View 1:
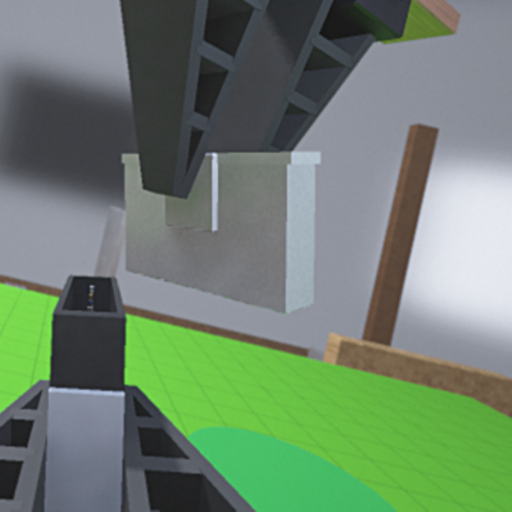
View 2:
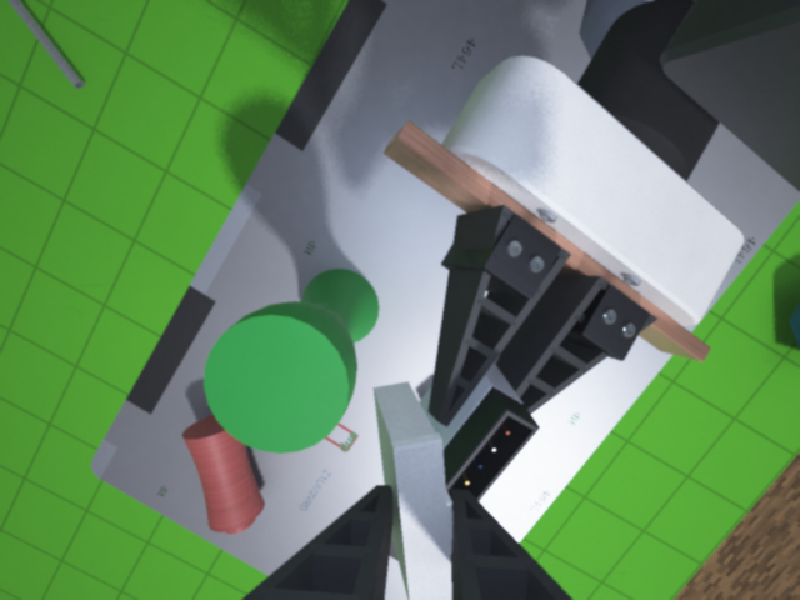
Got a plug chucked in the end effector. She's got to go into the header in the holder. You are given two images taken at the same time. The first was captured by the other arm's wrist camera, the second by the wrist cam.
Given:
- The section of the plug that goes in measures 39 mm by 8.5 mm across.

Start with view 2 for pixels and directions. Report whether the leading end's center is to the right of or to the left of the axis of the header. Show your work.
Leading end at (398, 455), header at (475, 478)
Gap along the axis ≈ 1.5 mm
Pushed straight in, it lands at (397, 451)
Its miss has a component of 67.1 px to the left
Scale that way ≈ 3.88 px/mm
Offset = 67.1 / 3.88 = 17.3 mm
Answer: left
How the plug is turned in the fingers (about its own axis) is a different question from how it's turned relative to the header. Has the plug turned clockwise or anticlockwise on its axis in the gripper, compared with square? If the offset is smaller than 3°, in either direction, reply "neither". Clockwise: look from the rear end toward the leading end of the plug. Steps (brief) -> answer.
Across its leading end, its midline runs from (381, 458) to (414, 451)
Square in the fingers, that would run from (381, 457) to (414, 453)
So it's rolled about 6° anticlockwise
Answer: anticlockwise
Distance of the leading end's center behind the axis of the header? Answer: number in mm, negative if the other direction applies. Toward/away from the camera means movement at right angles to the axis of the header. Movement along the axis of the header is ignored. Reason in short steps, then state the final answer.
View 2: leading end at (398, 455), header at (475, 478)
View 1: leading end at (206, 285), header at (91, 290)
Let g be the gap along the axis, d the offset away from view 2's camera, and s the offset to the right in view 2
s ≈ -17.3 mm
In view 2 it looks -11.5 mm out along the axis: 0.68 g + 0.73 d + 0.07 s = -11.5
In view 1 it looks 2.0 mm out along the axis: 0.99 g + 0.11 d - 0.12 s = 2.0
Solving: g = 1.7 mm, d = -15.6 mm
Answer: -15.6
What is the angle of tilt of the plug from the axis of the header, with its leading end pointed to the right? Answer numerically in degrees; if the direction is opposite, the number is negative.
-6
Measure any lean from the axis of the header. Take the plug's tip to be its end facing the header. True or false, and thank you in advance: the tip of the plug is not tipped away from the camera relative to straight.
False
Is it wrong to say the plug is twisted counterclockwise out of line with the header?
No
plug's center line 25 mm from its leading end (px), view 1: (207, 161)
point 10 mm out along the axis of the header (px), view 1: (93, 239)
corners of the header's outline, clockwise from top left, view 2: (508, 415), (534, 430), (445, 537), (419, 525)
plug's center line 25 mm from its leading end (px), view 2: (424, 529)
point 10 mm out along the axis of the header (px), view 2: (487, 507)
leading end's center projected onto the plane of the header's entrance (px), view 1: (206, 293)
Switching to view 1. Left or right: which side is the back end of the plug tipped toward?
Left
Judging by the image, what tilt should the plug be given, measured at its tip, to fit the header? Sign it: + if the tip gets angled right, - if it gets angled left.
-2°
